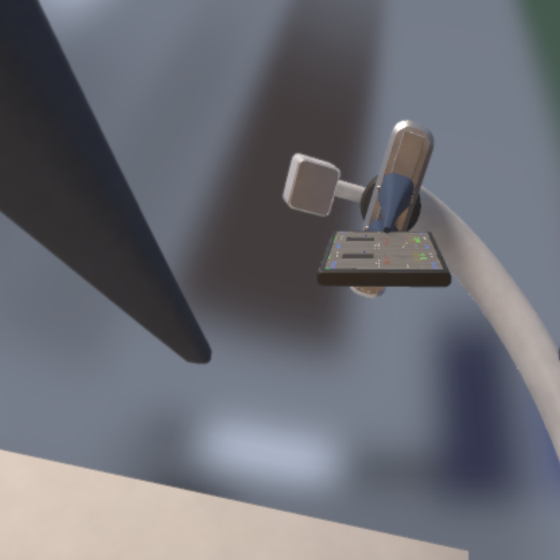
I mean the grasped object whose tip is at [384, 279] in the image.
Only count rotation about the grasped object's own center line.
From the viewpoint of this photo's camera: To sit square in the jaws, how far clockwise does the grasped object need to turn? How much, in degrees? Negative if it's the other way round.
18
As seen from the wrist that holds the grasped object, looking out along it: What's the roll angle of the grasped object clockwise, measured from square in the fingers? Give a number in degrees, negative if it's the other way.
18
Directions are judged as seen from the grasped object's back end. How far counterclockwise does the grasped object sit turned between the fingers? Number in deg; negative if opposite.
-18
